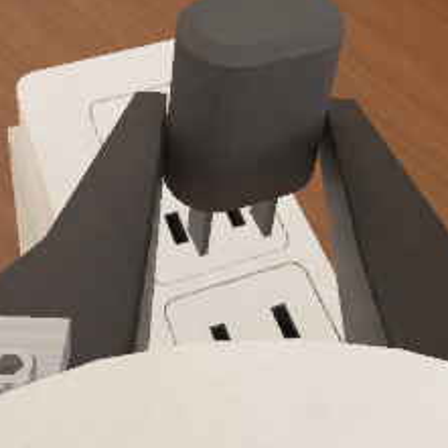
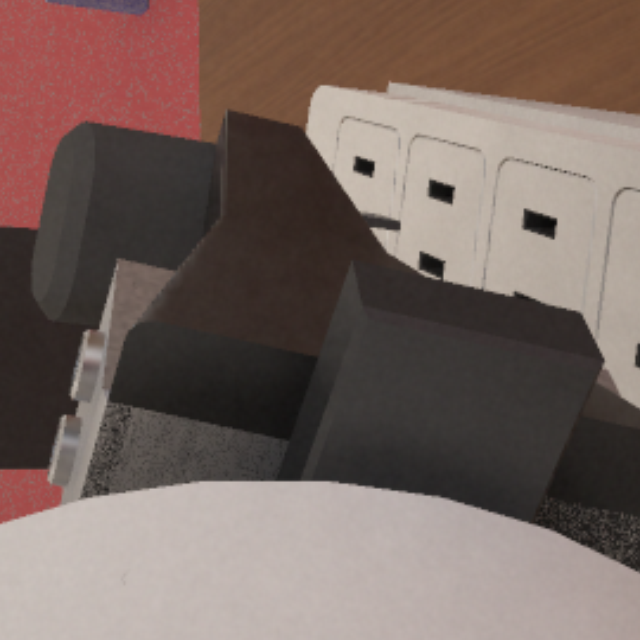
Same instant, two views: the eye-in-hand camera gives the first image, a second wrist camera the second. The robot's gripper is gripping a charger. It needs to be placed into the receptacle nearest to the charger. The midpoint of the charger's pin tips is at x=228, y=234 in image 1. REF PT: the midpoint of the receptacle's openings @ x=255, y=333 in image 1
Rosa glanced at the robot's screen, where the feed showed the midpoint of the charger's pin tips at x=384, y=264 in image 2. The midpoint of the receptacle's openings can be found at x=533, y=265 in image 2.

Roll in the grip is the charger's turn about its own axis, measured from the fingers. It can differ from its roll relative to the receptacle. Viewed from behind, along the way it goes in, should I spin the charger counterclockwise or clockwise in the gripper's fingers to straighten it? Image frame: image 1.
clockwise
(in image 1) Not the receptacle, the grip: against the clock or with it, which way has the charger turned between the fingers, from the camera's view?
against
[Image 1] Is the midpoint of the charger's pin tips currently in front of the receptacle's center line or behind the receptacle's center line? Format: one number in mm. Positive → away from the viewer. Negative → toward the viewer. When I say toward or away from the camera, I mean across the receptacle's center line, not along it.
6
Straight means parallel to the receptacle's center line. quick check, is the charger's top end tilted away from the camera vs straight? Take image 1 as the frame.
yes
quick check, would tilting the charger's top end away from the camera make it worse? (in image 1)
yes
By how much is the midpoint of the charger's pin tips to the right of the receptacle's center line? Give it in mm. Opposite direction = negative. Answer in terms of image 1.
-7
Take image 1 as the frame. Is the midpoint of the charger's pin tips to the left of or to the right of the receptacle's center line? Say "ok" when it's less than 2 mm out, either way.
left
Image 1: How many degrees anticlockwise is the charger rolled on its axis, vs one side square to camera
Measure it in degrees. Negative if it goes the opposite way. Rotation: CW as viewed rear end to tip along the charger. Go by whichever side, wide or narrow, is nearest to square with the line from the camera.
31
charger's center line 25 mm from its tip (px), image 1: x=243, y=138
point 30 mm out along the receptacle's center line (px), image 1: x=267, y=235
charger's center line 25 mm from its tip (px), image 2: x=235, y=243
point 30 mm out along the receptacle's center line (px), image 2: x=361, y=252
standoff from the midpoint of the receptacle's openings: 21 mm
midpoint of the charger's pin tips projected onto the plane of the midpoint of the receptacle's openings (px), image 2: x=497, y=272
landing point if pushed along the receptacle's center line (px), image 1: x=222, y=299
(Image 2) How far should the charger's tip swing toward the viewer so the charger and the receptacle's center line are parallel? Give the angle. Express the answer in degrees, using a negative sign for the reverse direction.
-1
